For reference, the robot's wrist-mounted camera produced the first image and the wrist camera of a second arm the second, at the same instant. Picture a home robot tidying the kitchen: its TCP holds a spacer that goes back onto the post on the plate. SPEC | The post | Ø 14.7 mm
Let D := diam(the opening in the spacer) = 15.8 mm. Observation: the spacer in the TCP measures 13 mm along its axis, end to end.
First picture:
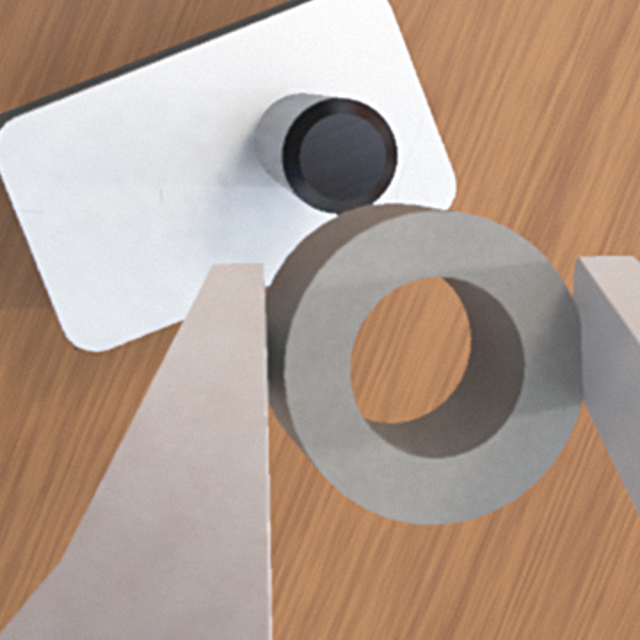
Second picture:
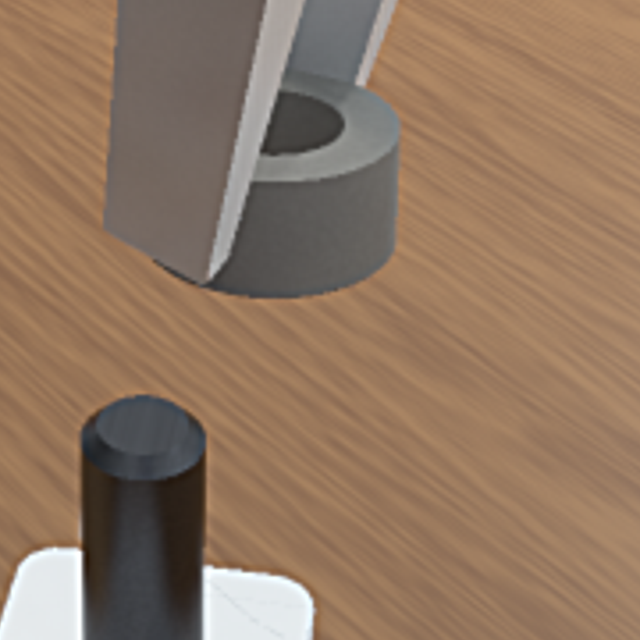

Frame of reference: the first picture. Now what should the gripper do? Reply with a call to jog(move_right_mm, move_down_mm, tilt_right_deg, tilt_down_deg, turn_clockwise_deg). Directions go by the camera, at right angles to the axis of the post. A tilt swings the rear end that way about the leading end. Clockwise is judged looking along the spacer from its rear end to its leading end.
jog(0.5, -15.9, -5, 3, 0)
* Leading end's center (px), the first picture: (393, 341)
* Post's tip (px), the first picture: (343, 157)
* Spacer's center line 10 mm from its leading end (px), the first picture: (426, 360)
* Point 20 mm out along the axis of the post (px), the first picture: (375, 170)
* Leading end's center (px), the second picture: (267, 235)
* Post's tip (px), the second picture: (142, 424)
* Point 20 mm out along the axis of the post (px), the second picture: (142, 279)
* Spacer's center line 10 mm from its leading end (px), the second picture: (268, 150)
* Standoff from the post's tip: 32 mm
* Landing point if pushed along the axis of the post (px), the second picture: (261, 474)
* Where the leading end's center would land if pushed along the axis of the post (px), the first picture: (338, 285)
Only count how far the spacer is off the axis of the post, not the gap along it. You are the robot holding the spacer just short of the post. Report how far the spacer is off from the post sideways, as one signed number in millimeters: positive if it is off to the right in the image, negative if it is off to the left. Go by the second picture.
+14 mm
